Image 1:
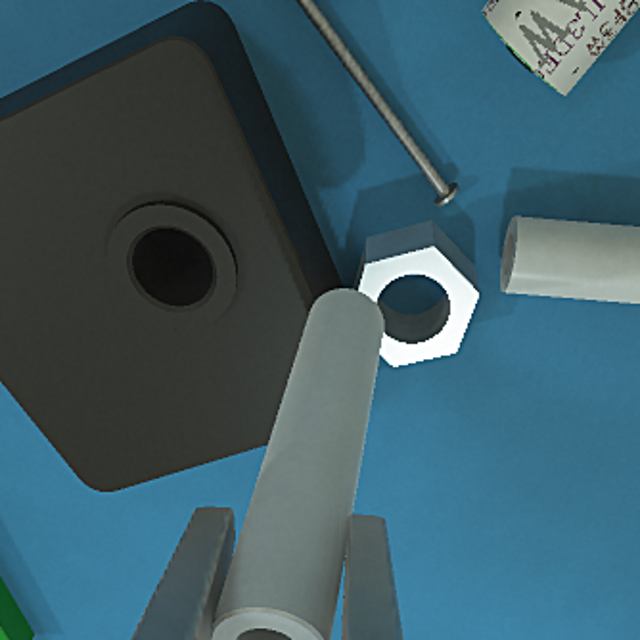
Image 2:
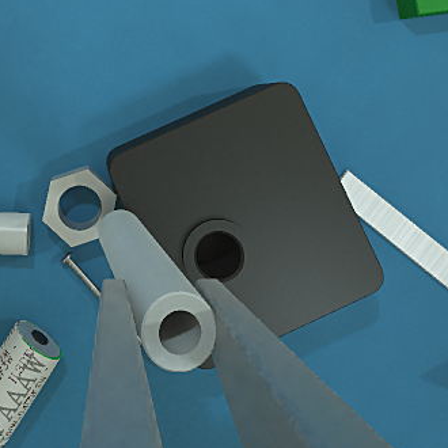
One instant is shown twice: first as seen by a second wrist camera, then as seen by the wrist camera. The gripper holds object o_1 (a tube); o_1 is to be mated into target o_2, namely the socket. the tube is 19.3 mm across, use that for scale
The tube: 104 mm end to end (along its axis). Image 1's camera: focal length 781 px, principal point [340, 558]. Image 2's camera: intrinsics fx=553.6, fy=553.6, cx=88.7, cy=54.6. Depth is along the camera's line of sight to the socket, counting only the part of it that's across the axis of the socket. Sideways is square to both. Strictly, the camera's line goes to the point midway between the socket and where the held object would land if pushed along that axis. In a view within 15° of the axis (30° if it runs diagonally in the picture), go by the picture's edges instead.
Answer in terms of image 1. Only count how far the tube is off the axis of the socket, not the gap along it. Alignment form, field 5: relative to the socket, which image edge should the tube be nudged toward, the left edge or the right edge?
Left edge
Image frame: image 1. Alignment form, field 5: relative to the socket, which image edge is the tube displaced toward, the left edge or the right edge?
Right edge
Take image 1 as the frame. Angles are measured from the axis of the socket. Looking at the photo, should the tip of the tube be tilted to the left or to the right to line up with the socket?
To the left.
